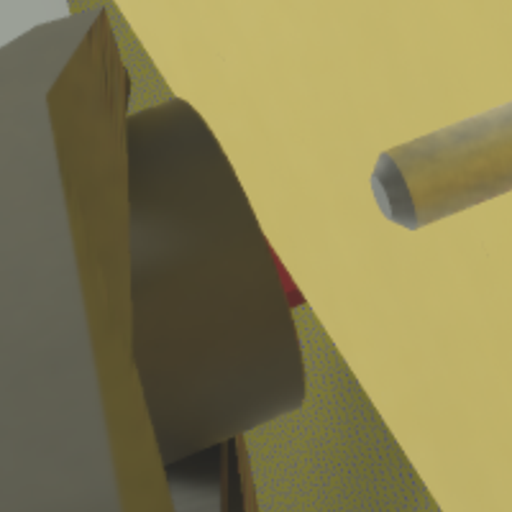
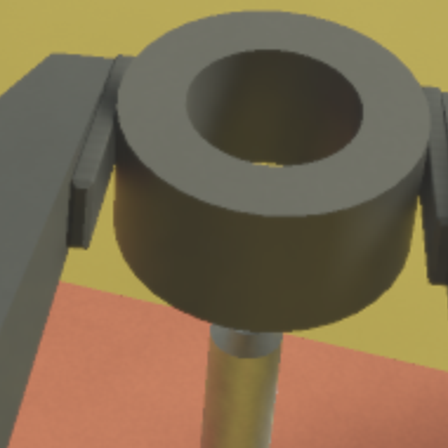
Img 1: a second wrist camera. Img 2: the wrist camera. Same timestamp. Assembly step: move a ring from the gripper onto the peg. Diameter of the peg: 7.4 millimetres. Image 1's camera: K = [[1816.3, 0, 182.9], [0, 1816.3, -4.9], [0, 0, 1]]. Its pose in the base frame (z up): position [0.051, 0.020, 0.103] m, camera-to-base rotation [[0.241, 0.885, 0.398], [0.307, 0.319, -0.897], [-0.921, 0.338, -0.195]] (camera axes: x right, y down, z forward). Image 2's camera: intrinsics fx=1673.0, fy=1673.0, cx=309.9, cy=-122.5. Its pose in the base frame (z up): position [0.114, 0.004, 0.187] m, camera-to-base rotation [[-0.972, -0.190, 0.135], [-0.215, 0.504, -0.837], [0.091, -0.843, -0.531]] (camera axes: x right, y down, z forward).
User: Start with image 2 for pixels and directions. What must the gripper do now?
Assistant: It's lined up and straight, so guide it straight on.
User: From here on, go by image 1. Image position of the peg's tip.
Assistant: (380, 197)
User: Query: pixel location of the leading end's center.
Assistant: (237, 250)
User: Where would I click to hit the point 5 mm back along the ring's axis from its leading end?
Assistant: (183, 272)
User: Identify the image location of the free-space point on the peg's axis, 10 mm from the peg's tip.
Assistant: (276, 239)
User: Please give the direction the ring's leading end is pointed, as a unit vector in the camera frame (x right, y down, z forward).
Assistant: [0.92, -0.34, 0.20]
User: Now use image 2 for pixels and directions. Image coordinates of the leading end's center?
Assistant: (263, 220)
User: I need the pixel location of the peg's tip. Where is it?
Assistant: (247, 319)
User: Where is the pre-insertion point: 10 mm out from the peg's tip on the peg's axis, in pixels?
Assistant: (255, 245)
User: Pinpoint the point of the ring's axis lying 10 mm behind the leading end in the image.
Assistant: (271, 140)
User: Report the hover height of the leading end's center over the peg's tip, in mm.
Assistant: 13.7
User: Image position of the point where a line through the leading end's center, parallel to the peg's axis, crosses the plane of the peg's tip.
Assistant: (252, 321)
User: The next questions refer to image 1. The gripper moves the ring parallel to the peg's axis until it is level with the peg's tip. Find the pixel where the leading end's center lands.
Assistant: (380, 193)
